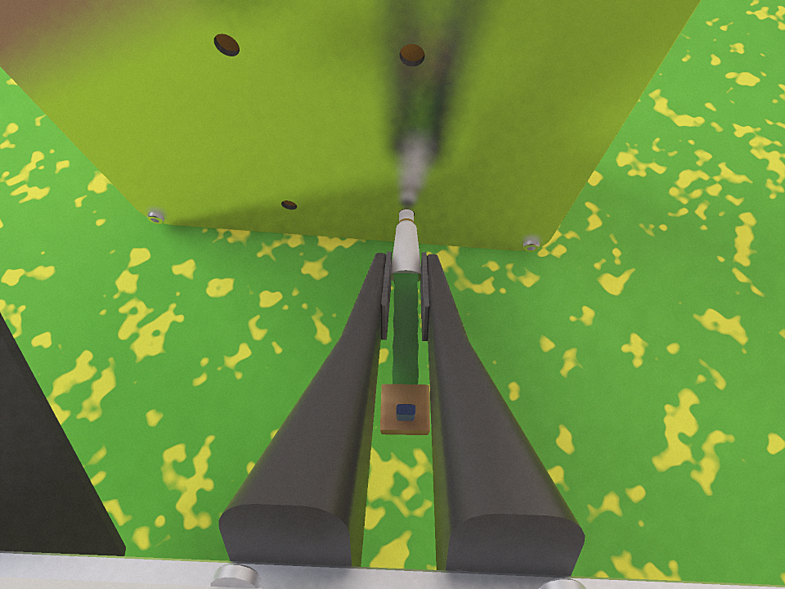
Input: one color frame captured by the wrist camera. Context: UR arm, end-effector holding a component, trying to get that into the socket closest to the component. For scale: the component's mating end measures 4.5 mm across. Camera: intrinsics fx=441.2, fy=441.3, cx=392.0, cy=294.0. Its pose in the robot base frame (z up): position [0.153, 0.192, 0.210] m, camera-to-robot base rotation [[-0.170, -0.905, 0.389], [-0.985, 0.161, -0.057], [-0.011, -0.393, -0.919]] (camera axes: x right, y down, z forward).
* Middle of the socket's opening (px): (406, 213)
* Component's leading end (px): (406, 213)
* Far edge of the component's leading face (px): (406, 217)
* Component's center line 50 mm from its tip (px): (405, 375)
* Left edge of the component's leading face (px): (399, 213)
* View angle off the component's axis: 56 deg
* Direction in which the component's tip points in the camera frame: [0.02, -0.92, 0.40]
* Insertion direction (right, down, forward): [0.09, -0.92, 0.39]
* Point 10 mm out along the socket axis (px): (404, 241)
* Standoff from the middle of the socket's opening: 1.8 mm
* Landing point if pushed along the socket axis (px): (406, 208)
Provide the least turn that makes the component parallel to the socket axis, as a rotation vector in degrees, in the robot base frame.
[0, 0, -4]
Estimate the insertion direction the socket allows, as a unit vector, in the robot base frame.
[0.97, -0.26, 0.00]
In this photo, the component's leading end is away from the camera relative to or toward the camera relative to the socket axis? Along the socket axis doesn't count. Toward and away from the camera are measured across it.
Toward
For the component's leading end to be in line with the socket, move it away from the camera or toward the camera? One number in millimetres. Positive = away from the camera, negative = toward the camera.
2.8
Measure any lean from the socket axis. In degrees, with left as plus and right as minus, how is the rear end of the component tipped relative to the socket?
-4°
